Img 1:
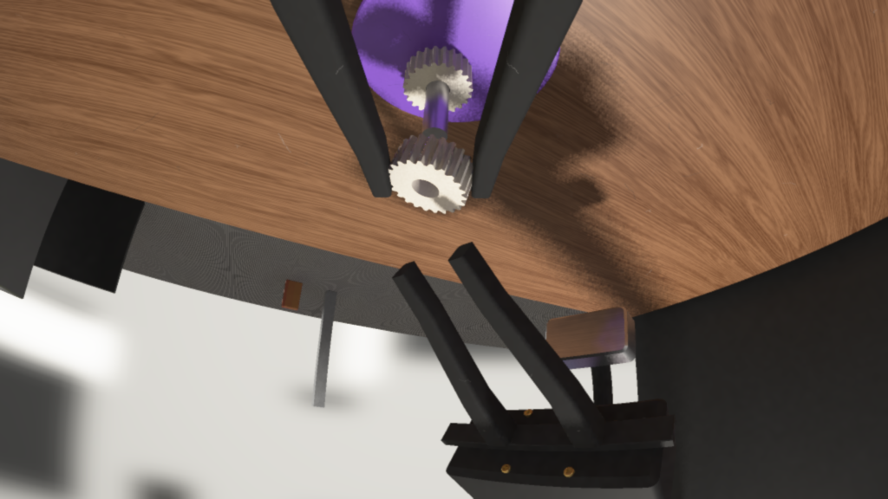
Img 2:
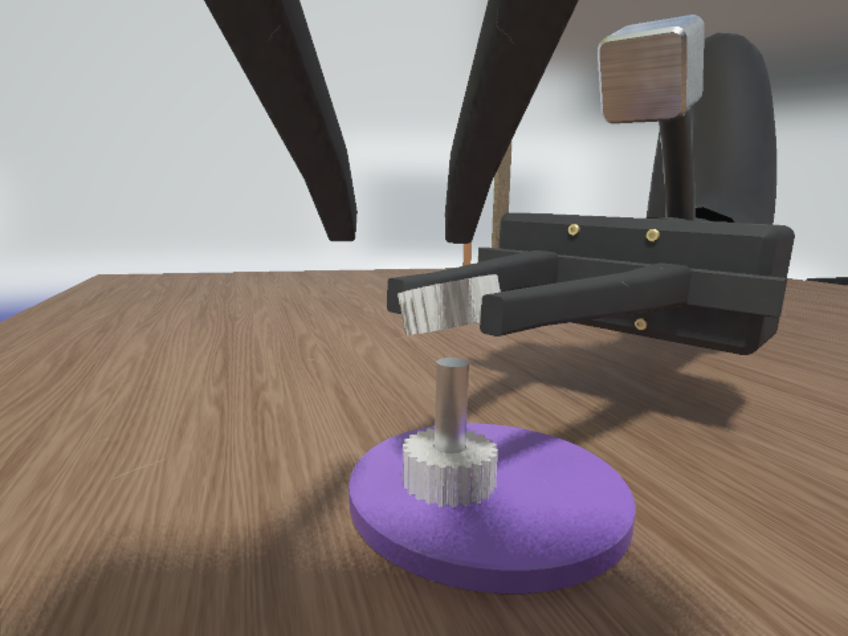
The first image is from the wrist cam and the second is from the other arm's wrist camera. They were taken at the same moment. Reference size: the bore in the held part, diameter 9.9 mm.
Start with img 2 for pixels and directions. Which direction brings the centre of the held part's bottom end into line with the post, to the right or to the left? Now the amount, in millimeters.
0.3 mm left

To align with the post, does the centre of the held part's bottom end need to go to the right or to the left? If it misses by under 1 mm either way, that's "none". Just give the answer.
none

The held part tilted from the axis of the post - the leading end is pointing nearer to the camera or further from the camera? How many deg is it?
10 deg nearer

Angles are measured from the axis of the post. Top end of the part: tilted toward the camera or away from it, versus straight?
Away

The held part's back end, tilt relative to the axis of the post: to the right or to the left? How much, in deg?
12 deg left

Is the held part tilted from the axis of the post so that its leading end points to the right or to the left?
Right

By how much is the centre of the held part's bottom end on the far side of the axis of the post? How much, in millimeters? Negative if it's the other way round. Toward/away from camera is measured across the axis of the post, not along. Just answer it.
-1.7

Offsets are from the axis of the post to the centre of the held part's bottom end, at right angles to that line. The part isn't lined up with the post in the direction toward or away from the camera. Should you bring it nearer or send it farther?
Farther
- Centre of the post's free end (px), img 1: (434, 136)
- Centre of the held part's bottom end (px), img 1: (436, 162)
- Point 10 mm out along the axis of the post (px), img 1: (433, 157)
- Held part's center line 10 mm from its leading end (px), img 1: (427, 184)
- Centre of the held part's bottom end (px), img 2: (454, 325)
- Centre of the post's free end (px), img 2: (452, 362)
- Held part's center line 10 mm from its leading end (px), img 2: (448, 290)
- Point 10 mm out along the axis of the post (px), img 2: (453, 328)
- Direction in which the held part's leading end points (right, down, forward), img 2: [0.19, 0.98, 0.01]
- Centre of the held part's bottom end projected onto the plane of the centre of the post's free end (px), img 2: (453, 363)
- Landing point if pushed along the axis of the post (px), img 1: (438, 138)
